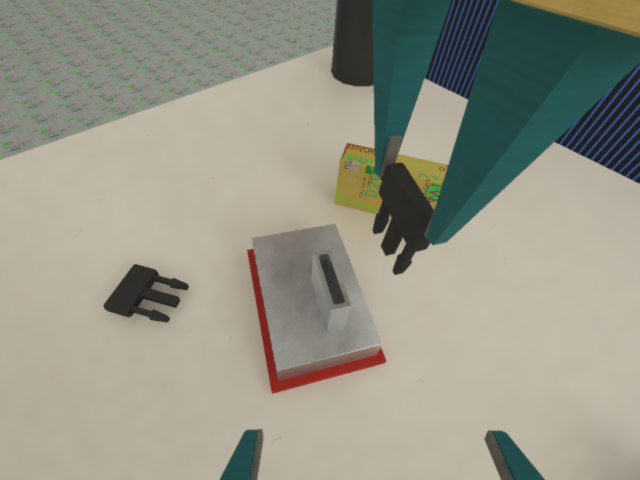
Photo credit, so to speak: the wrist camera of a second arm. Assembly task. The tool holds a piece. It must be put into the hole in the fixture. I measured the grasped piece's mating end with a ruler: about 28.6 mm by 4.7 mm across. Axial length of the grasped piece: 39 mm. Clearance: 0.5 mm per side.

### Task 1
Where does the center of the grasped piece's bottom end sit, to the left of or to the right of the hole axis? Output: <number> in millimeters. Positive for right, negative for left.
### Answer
+23
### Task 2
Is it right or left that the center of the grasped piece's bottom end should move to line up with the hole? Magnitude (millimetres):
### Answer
left, 23 mm
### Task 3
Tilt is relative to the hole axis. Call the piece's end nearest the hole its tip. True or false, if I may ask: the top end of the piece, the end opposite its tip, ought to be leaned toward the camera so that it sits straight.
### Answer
False
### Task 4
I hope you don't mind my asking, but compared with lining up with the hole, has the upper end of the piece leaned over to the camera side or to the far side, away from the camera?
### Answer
Camera side
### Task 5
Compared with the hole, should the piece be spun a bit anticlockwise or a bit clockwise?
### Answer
clockwise
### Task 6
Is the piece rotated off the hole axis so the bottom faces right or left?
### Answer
left
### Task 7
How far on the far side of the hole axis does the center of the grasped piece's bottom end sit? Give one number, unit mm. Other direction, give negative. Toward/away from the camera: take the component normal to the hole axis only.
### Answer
+10
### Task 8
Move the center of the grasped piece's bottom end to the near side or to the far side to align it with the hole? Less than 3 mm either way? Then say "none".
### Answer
near side
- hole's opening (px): [331, 277]
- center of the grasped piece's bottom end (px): [387, 250]
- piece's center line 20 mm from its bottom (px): [399, 223]
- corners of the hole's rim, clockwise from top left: [317, 255], [328, 253], [345, 302], [334, 305]
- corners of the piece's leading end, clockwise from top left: [371, 229], [380, 227], [404, 272], [394, 275]
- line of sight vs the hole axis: 32°
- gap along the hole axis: 21 mm
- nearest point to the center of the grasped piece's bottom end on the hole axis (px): [334, 253]
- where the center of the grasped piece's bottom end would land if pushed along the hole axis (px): [378, 274]
